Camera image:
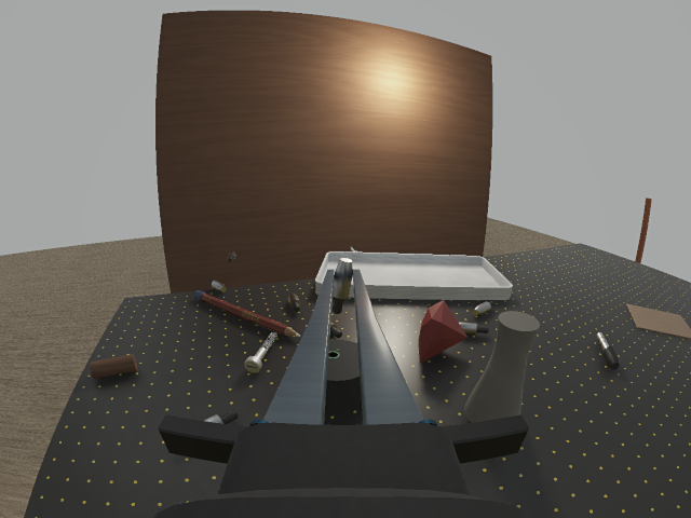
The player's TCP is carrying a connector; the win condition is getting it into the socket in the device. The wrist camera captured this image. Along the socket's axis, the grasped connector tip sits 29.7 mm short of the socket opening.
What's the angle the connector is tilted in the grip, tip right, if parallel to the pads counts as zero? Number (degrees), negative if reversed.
-10
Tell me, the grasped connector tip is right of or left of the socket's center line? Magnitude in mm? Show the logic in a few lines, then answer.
Tip at [336, 312], socket at [332, 354]
Gap along the axis ≈ 29.7 mm
Pushed straight in, it lands at [336, 355]
Its miss has a component of 3.6 px right
Scale that way ≈ 1.65 px/mm
Offset = 3.6 / 1.65 = 2.2 mm
=> 2.2 mm right
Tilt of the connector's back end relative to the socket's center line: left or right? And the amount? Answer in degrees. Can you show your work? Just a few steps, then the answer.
Tip at [336, 312]
30 mm back along its center line: [345, 262]
If it were straight, that would be at [336, 262]
The difference has a component of 9.1 px right
At about 1.87 px/mm, that's 9.1 / 1.87 = 4.9 mm
Its back end leans asin(4.9 / 30) = 9° that way, so its tip points left
=> 9° right
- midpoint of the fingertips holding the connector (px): [343, 272]
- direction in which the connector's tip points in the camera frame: [-0.17, 0.95, 0.27]
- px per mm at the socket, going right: 1.6
